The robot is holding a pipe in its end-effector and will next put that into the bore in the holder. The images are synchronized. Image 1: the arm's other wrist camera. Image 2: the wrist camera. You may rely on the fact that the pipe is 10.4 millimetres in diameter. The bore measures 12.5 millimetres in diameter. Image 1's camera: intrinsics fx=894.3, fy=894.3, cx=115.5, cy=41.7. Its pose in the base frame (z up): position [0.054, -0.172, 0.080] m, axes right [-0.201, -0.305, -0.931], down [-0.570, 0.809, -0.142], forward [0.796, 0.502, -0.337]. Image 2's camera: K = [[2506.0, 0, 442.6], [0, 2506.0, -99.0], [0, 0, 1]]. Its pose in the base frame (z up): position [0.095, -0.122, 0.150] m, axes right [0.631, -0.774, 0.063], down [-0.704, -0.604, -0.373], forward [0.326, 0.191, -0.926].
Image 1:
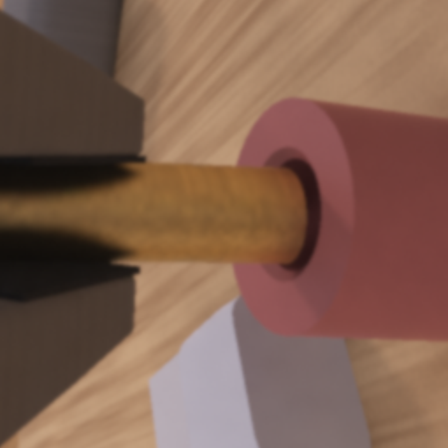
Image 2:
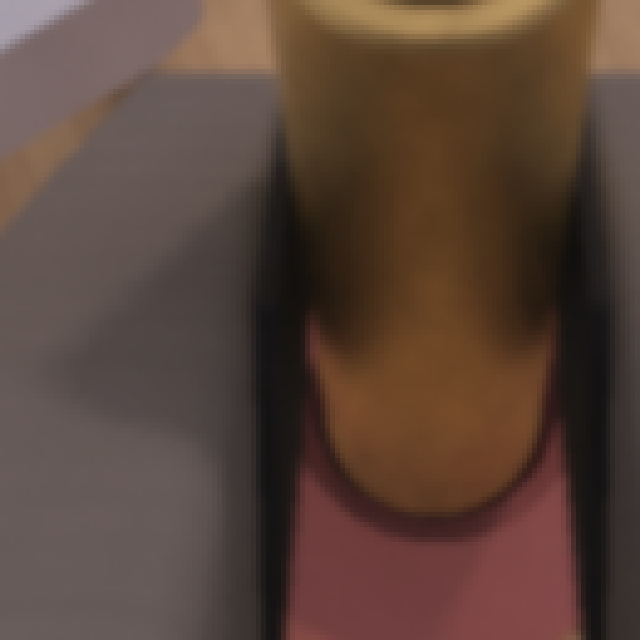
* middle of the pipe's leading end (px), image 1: [283, 215]
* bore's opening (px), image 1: [283, 213]
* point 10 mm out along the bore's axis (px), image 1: [203, 206]
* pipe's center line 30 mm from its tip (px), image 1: [13, 207]
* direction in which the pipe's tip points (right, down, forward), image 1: [0.96, 0.08, 0.27]
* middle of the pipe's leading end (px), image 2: [433, 408]
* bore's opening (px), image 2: [435, 389]
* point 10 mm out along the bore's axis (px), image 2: [449, 347]
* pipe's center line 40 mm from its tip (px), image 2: [433, 109]
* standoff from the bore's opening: 0.6 mm
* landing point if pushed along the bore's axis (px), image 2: [432, 411]
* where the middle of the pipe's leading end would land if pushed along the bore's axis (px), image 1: [288, 215]
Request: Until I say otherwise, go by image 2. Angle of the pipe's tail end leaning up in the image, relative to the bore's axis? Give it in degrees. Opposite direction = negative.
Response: 4
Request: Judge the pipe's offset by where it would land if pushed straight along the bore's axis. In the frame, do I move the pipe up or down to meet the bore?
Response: up
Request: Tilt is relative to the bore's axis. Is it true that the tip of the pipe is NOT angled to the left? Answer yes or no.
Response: yes
